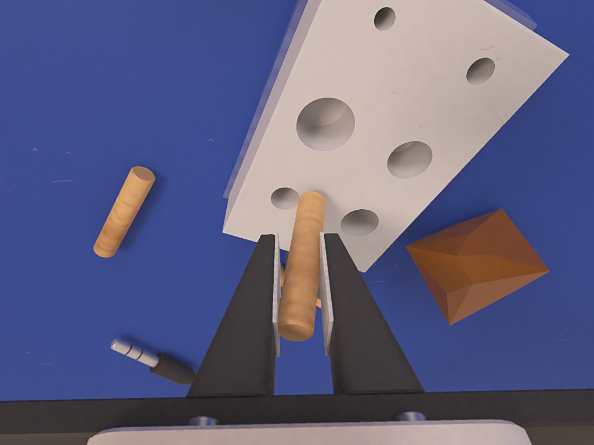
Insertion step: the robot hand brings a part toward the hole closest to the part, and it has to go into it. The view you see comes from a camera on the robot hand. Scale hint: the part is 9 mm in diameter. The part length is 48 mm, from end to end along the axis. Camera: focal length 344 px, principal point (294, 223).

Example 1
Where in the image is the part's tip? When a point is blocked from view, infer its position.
(312, 200)

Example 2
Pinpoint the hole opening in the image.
(285, 198)

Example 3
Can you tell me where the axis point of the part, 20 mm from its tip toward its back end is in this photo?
(306, 245)

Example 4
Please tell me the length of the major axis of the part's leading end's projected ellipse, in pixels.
23

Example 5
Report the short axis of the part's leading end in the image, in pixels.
18

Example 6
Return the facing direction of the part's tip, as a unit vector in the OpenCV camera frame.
[0.13, -0.68, 0.72]

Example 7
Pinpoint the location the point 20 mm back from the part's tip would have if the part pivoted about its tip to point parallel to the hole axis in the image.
(316, 246)

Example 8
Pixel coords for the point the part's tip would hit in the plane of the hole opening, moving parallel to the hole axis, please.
(312, 197)

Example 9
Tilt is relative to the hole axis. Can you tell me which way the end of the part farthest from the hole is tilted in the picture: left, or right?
Left

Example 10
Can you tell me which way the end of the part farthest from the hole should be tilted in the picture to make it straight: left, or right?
Right

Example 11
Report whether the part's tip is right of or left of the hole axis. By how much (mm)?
9 mm right

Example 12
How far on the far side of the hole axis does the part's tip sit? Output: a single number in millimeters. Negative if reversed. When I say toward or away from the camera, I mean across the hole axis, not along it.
0

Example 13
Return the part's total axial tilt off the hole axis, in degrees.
8
